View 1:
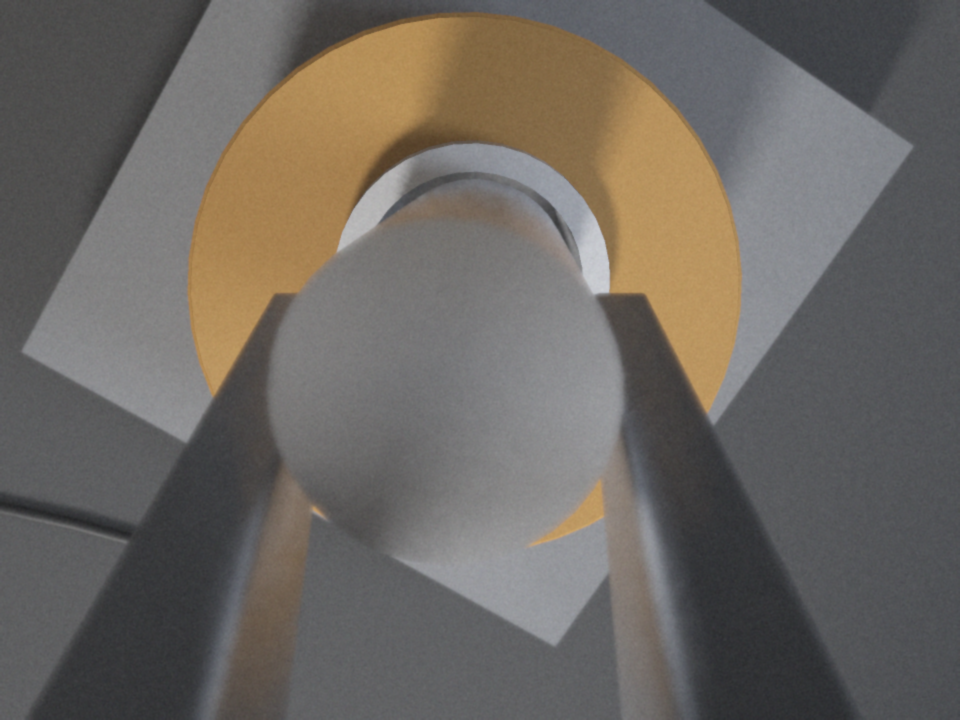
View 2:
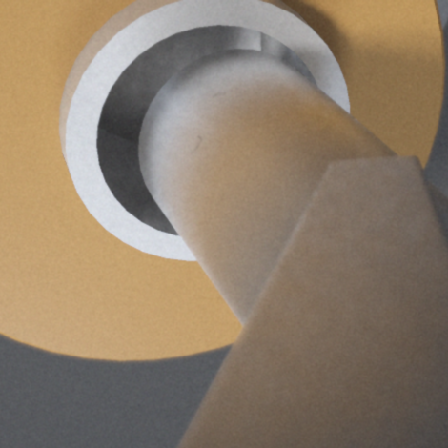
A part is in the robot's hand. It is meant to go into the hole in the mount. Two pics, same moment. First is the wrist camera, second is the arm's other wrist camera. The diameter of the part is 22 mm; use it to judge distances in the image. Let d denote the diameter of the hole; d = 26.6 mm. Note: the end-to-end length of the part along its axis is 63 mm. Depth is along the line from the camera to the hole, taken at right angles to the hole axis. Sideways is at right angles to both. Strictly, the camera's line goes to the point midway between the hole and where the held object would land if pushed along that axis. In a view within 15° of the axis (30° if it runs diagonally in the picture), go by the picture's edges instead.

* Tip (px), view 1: (474, 273)
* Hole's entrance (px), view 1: (472, 283)
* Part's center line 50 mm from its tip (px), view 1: (454, 356)
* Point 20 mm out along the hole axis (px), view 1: (477, 324)
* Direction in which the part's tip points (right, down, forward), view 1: [0.02, -0.19, 0.98]
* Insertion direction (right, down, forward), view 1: [-0.03, -0.27, 0.96]
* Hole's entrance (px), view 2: (215, 138)
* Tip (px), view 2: (234, 144)
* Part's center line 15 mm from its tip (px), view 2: (285, 199)
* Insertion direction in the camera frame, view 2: [-0.40, -0.58, 0.71]
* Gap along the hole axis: 2 mm
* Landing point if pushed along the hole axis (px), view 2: (229, 135)
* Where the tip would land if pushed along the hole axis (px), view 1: (473, 270)
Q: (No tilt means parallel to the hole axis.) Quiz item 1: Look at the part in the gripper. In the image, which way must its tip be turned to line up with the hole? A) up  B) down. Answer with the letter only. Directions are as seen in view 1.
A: A
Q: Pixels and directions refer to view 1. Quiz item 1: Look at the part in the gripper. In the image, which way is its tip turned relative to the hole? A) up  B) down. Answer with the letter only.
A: B
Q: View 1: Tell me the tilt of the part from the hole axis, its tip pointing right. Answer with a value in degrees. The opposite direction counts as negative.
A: 3
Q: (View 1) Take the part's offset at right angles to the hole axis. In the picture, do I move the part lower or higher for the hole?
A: Move it lower in the picture.
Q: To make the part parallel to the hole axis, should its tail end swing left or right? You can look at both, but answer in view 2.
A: Left
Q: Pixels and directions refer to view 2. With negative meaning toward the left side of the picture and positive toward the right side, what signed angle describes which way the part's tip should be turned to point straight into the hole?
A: +5°
